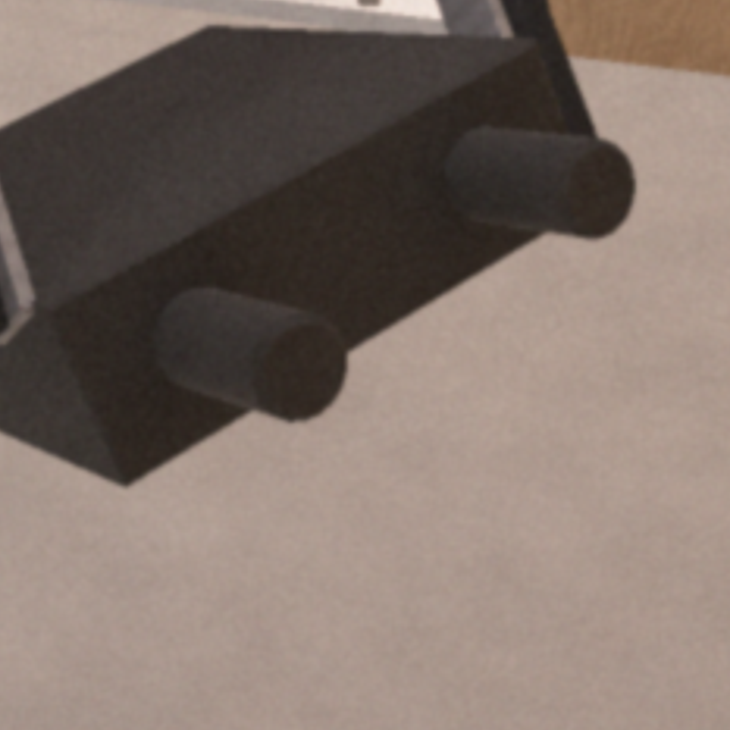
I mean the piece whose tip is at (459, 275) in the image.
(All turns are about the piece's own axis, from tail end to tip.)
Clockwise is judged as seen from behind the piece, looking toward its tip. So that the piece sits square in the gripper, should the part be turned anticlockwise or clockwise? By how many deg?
18° anticlockwise
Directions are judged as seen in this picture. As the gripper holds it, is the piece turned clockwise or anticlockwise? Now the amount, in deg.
18° anticlockwise
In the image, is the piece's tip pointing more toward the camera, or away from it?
toward
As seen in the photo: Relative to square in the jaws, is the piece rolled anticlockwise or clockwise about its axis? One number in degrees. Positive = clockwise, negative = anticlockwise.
-18
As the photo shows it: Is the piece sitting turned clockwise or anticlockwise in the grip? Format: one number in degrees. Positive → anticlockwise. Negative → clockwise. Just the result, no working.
18
